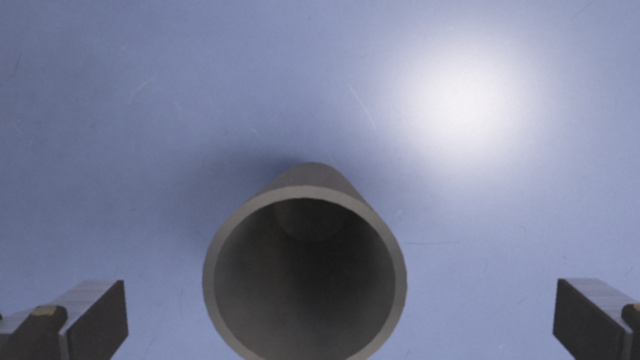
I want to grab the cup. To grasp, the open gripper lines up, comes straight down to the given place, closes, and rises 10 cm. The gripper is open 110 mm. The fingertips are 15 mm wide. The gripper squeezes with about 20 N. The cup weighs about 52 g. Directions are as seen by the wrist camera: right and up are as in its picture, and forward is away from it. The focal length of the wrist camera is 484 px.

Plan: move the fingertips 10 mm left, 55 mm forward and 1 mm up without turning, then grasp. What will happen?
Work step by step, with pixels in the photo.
Open fingertips: (158, 266) and (454, 265)
Their height above the table: 63 mm
Way in: clear.
The fingers overlap it by 34 mm from their tips.
Width at the pads: 59 mm
Once gripped, the pads press on it about 10° from head-on.
Weight: about 52 g
Center of mass: (309, 234), 8 mm horizontally from the middle of where it's gripped
The pads can hold that.
Answer: It's held firmly, and lifts cleanly.

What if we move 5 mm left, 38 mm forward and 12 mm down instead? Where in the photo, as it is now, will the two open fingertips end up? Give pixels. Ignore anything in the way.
(155, 314) and (483, 313)

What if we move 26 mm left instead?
(27, 307) and (454, 306)

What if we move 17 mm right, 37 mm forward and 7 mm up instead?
(222, 257) and (551, 256)
